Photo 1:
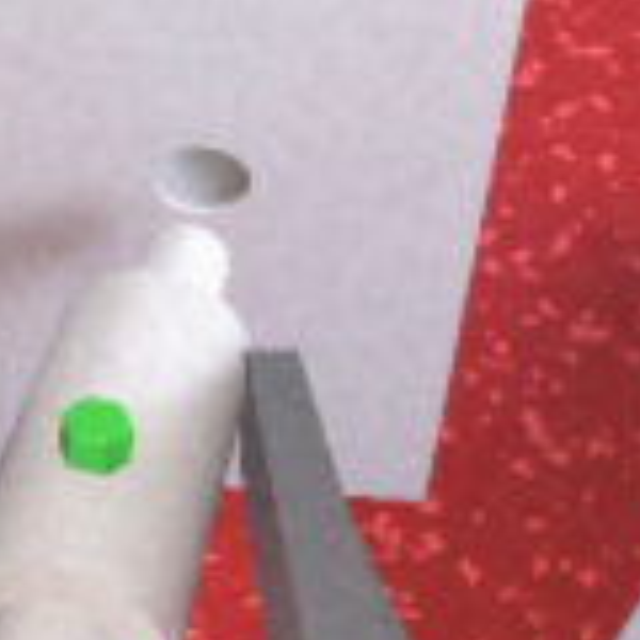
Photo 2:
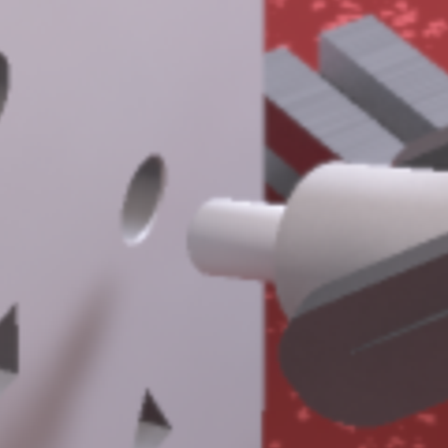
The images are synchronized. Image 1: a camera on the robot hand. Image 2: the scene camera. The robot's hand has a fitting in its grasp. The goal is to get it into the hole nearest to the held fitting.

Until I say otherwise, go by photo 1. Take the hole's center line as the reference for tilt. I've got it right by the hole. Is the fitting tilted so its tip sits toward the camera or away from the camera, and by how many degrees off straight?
Tip away from the camera, 16°
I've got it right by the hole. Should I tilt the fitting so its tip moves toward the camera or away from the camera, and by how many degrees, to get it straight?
Tip toward the camera, 16°
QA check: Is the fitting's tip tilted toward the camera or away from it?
The tip is tilted 16° away from the camera.
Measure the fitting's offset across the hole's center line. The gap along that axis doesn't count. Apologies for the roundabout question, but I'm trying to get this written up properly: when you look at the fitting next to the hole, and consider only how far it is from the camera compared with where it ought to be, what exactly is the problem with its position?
It's too far from the camera
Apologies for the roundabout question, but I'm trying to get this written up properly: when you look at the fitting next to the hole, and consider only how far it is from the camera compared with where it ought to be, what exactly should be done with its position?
Move it closer to the camera
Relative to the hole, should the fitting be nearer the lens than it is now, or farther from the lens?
Nearer
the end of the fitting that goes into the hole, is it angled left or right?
right
